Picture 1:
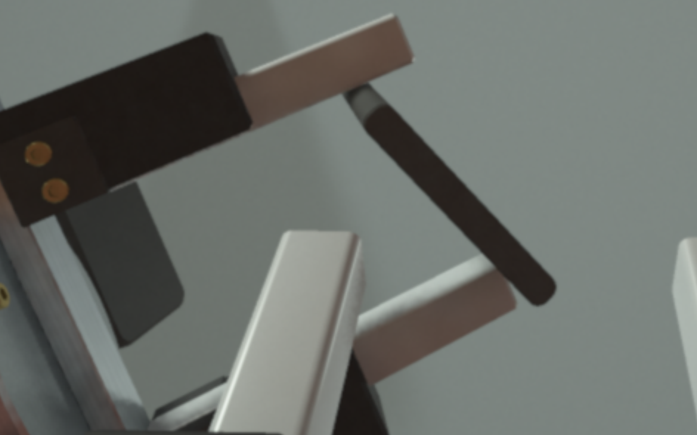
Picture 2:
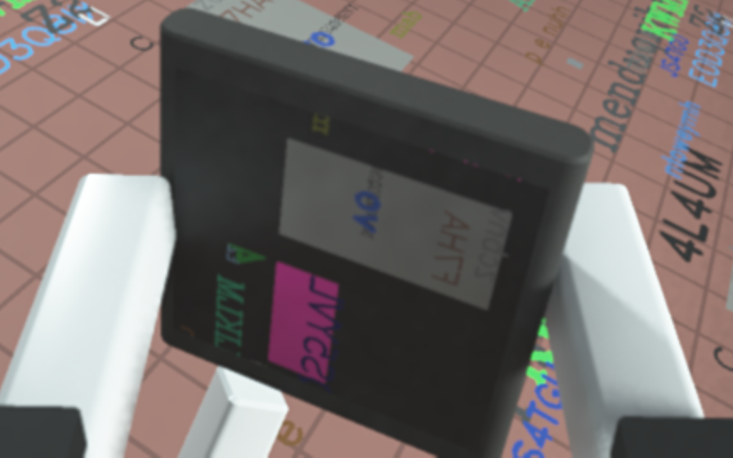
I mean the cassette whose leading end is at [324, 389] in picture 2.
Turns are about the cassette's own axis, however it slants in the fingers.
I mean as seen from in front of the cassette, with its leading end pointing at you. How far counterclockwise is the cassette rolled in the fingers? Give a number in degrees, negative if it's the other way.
20
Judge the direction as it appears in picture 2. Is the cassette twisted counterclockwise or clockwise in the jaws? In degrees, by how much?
clockwise, 20 deg
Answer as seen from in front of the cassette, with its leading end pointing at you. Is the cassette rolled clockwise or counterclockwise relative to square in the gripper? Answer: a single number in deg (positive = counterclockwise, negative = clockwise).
20
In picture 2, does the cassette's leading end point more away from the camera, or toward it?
away
